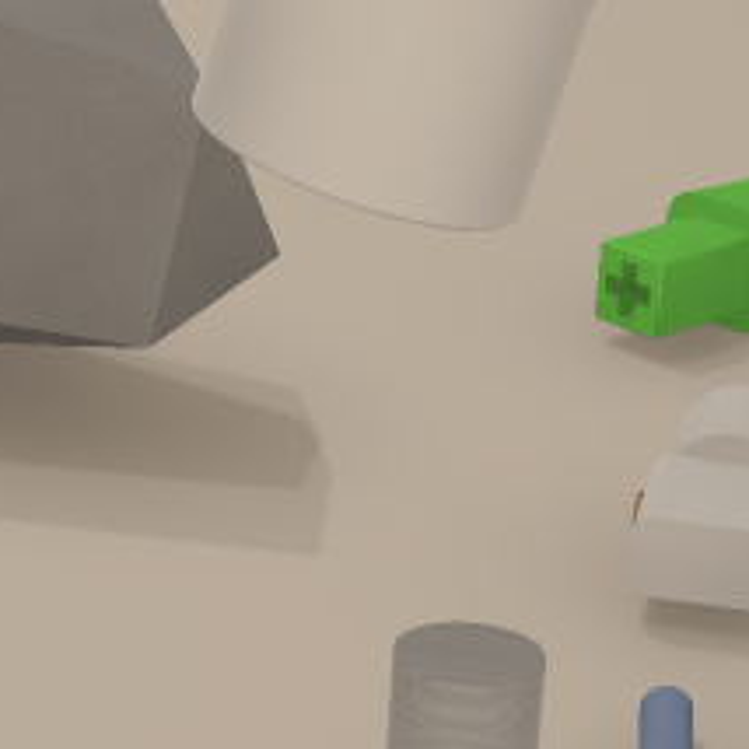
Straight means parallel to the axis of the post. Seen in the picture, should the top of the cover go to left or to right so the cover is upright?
left
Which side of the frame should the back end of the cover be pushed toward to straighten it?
Left
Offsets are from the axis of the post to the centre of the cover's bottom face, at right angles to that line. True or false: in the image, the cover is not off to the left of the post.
False
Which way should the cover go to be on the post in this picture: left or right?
right
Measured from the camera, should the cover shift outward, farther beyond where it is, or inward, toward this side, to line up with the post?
Outward
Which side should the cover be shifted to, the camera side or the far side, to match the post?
The far side, 2.4 mm.
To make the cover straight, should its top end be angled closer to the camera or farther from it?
It should be angled closer to the camera.
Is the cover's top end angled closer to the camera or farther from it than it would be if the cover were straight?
It's angled farther from the camera.
